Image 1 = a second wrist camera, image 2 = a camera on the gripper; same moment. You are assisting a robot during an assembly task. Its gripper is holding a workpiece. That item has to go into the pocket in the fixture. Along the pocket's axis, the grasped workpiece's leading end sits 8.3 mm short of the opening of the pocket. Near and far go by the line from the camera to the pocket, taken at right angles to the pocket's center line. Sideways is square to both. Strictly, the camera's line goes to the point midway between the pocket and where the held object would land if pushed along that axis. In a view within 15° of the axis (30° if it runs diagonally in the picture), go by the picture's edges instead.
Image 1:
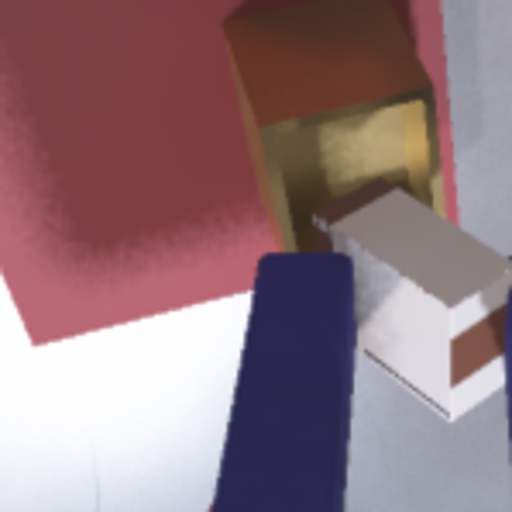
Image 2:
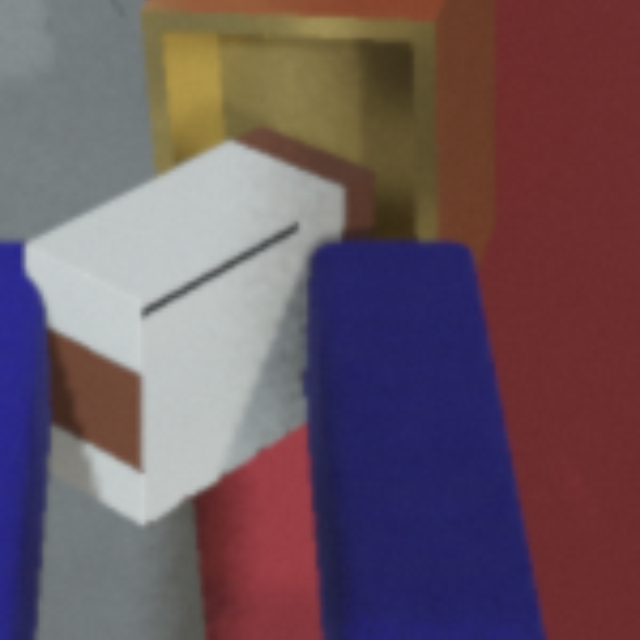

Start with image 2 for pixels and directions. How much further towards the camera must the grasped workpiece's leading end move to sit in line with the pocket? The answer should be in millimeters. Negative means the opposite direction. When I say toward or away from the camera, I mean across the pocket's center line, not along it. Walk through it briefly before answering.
Image 2: leading end at (314, 255), pocket at (294, 195)
Image 1: leading end at (350, 251), pocket at (361, 201)
Let g be the gap along the axis, d the offset away from image 2's camera, and s the offset to the right in image 2
s ≈ 3.1 mm
In image 2 it looks 2.8 mm out along the axis: 0.51 g + 0.86 d - 0.02 s = 2.8
In image 1 it looks 4.7 mm out along the axis: 0.63 g - 0.61 d - 0.48 s = 4.7
Solving: g = 8.3 mm, d = -1.6 mm
=> -1.6
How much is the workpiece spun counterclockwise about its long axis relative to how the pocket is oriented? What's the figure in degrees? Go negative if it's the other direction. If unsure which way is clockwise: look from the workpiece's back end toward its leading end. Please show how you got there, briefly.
Across its leading end, its midline runs from (311, 357) to (317, 147)
Matched to the pocket, that would run from (318, 360) to (310, 144)
So it's rolled about 5° clockwise
=> -5
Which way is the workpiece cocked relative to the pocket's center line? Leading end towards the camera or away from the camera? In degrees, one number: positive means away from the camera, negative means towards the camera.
-12
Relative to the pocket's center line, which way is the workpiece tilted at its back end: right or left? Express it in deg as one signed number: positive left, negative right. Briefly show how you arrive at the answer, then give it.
Leading end at (314, 255)
20 mm back along its center line: (102, 377)
If it were straight, that would be at (234, 415)
The difference has a component of 135.3 px left
At about 16.67 px/mm, that's 135.3 / 16.67 = 8.1 mm
Its back end leans asin(8.1 / 20) = 24° that way, so its leading end points right
=> +24
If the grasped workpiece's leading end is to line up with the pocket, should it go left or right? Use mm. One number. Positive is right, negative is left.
-3.1
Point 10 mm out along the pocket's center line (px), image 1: (383, 253)
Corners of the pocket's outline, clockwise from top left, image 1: (273, 135), (422, 99), (438, 259), (305, 294)
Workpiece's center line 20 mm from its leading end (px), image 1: (474, 339)
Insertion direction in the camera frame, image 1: [-0.29, -0.67, 0.69]
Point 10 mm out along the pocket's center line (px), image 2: (257, 263)
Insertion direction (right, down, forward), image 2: [0.29, -0.53, 0.80]
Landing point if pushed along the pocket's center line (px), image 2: (342, 199)
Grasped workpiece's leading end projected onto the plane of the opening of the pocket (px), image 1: (333, 208)
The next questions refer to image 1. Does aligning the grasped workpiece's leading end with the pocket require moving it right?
Yes
